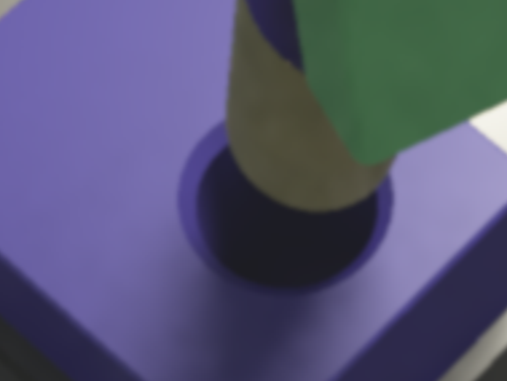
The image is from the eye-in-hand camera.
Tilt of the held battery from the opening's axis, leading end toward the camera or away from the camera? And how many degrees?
away, 16 degrees
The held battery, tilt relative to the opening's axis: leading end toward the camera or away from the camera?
away
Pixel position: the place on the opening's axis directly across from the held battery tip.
(277, 140)
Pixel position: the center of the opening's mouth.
(286, 197)
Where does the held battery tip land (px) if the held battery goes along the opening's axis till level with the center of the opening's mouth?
(320, 181)
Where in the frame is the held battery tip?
(313, 123)
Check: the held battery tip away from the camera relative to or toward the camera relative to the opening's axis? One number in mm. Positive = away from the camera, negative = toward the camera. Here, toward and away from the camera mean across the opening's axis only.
1.2
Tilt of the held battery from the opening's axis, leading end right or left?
left
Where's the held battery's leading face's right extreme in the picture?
(400, 117)
